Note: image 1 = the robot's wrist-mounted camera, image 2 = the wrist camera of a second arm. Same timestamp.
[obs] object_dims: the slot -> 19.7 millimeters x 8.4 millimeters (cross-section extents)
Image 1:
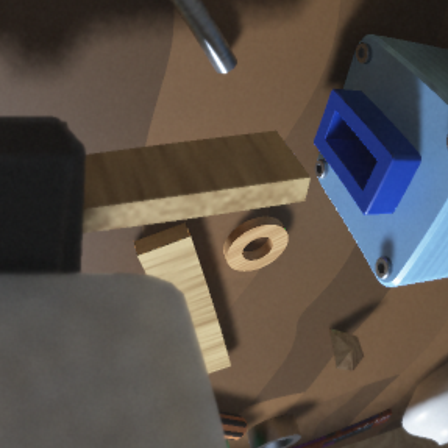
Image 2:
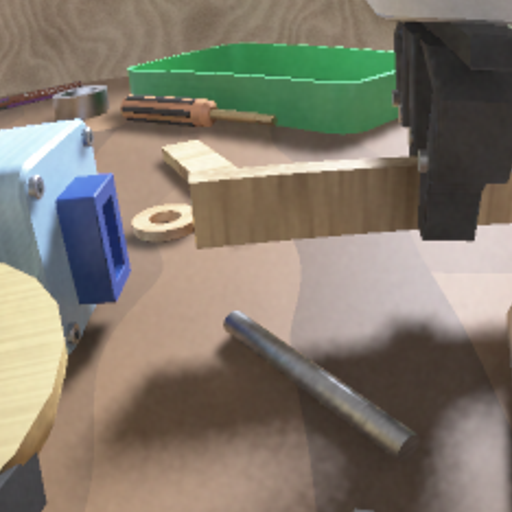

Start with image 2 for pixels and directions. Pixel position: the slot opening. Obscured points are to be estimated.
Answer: (114, 237)

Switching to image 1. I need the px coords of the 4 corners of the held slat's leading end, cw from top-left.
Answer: (276, 130), (311, 177), (305, 200), (273, 152)

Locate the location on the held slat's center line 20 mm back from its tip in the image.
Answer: (205, 175)

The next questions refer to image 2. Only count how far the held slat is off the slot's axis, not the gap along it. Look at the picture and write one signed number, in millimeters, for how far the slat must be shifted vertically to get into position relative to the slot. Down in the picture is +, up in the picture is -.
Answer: +5.0 mm

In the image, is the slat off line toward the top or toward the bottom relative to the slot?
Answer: Toward the top

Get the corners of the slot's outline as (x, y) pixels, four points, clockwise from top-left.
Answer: (111, 194), (125, 264), (117, 280), (102, 207)

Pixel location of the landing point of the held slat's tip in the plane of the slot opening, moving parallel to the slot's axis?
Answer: (110, 217)

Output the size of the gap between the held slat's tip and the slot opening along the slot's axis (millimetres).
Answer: 20.2 mm

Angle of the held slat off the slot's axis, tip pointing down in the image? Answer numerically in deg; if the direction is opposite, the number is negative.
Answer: 2.8

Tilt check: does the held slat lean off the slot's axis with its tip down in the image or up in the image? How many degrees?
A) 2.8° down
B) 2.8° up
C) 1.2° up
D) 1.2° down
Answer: A

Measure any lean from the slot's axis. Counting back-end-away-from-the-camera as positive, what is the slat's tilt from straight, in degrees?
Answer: 8.0 degrees

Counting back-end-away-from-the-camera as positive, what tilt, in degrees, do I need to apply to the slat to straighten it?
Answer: -8.0 degrees

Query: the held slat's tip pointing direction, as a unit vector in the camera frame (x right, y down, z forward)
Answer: [-0.99, 0.10, -0.03]

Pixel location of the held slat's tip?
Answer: (192, 211)

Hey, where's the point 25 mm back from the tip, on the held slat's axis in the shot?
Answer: (296, 201)

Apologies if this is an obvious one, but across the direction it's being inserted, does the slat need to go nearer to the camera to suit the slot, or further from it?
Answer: further

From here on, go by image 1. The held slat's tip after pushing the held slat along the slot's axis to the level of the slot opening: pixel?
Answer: (359, 164)

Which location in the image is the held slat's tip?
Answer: (291, 164)

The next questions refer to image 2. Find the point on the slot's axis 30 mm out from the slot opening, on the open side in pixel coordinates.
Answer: (235, 230)

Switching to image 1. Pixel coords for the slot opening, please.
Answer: (349, 148)

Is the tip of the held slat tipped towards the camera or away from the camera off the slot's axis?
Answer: towards
